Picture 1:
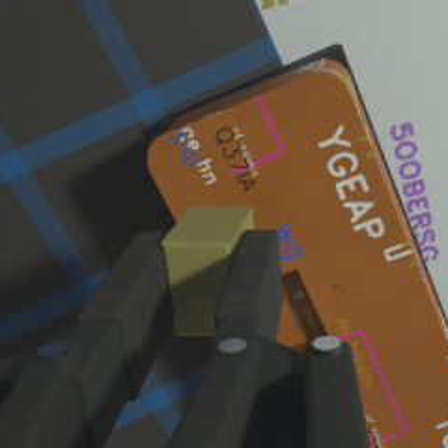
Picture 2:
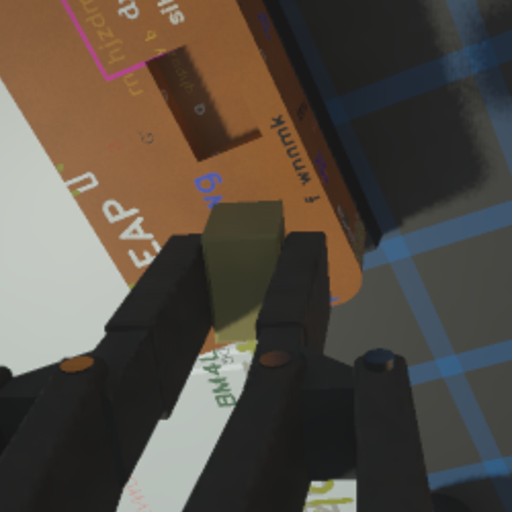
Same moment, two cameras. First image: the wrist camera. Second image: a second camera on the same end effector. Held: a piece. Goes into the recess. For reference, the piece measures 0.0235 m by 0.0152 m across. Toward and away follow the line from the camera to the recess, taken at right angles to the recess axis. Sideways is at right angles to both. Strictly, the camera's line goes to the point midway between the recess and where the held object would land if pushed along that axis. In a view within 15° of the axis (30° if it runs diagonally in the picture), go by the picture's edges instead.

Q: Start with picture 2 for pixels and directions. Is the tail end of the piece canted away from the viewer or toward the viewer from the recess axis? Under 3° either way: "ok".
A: toward
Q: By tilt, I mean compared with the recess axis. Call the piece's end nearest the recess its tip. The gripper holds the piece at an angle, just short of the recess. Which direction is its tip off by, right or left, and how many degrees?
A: Left, 3 degrees
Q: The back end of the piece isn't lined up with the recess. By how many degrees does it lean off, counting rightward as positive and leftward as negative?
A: +3°
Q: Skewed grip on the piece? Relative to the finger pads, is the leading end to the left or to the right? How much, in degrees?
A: 6° left
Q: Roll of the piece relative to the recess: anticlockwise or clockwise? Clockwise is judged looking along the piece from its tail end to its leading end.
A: clockwise
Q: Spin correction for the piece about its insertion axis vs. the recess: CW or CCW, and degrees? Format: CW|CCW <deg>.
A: CCW 20
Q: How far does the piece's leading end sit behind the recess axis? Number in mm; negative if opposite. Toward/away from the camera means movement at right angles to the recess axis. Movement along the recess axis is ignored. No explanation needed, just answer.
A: 17.4
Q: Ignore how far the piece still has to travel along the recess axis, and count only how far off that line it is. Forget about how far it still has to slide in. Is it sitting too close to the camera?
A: No
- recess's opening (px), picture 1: (287, 316)
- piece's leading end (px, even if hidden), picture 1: (227, 249)
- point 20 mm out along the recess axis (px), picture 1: (281, 348)
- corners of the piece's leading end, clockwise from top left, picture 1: (196, 208), (249, 208), (257, 288), (205, 287)
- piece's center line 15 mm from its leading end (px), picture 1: (212, 273)
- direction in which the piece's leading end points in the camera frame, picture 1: [0.06, -0.44, 0.89]
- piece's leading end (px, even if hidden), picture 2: (253, 249)
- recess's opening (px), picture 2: (205, 100)
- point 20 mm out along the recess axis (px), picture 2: (186, 119)
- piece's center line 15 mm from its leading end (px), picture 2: (249, 273)
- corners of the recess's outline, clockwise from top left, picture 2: (144, 61), (212, 33), (262, 136), (197, 162)
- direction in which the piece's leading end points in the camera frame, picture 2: [-0.14, -0.40, 0.91]
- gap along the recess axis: 22.1 mm
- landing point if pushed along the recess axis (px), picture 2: (267, 217)
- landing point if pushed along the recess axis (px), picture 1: (239, 221)
